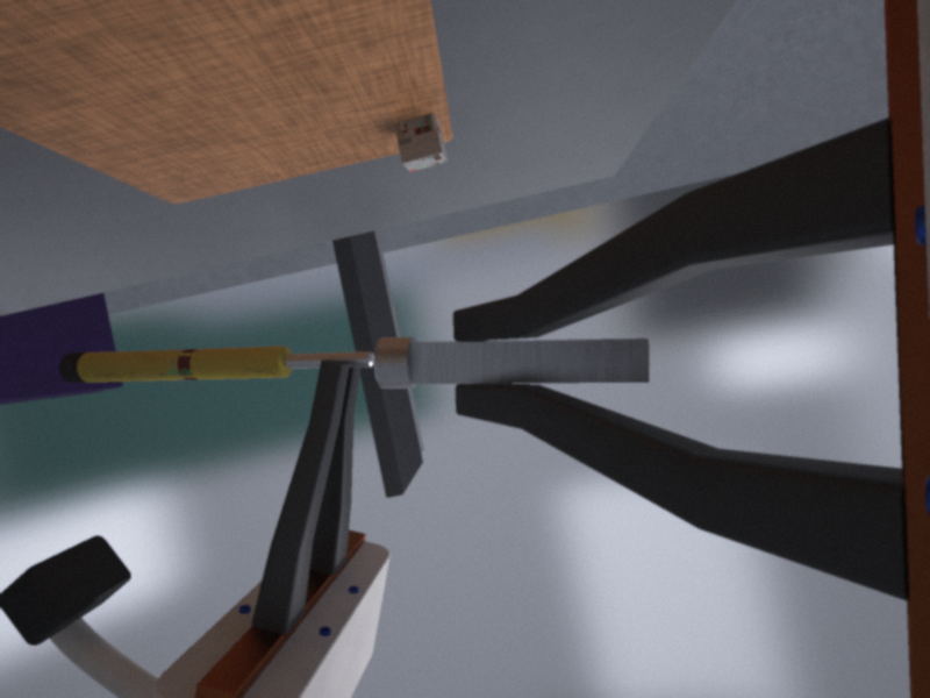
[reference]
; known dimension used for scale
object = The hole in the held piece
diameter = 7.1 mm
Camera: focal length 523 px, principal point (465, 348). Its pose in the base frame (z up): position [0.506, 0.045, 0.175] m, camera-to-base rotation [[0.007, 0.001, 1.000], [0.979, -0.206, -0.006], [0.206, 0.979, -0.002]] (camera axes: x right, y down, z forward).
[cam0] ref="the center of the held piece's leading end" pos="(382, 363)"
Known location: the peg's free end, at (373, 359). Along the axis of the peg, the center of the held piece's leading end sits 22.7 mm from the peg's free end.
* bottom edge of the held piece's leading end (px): (382, 388)
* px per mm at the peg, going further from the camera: 0.7
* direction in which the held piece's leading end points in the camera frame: [-0.99, 0.01, 0.14]
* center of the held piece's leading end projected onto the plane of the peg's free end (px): (312, 364)
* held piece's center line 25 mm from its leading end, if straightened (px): (461, 360)

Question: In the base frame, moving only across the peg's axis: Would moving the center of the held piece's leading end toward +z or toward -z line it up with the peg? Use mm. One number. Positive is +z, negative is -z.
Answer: 1.0

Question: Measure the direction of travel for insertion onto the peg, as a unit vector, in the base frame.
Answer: [0.14, -0.98, -0.17]

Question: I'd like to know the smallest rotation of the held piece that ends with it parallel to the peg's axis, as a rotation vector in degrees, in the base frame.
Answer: [-1, 0, 0]

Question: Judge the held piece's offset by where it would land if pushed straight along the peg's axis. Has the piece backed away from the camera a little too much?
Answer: No

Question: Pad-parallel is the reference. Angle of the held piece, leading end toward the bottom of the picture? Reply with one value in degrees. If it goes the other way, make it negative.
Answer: -1

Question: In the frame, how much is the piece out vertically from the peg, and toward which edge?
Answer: 1.5 mm, toward the bottom edge
